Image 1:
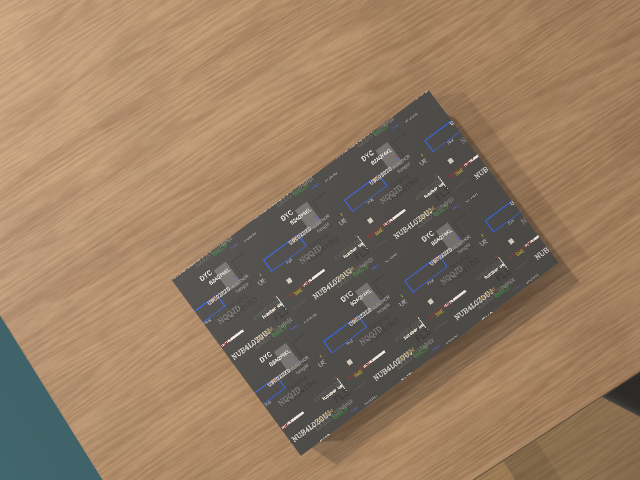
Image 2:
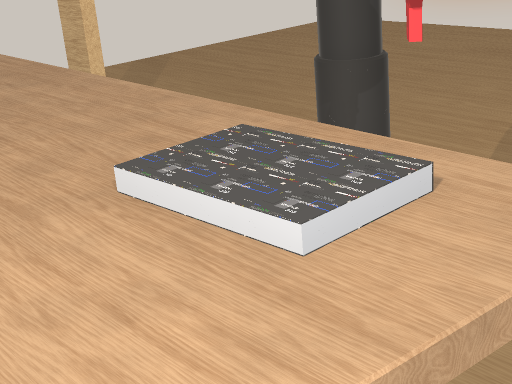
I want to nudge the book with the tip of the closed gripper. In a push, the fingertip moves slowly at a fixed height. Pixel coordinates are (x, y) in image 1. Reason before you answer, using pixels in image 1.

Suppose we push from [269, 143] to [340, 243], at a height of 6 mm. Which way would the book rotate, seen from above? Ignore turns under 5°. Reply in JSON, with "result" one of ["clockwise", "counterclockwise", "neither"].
Center of mass: [363, 270]
Looking along the push, its line passes 1 mm right of the center of mass.
That leaves almost no lever to turn it.
Answer: {"result": "neither"}
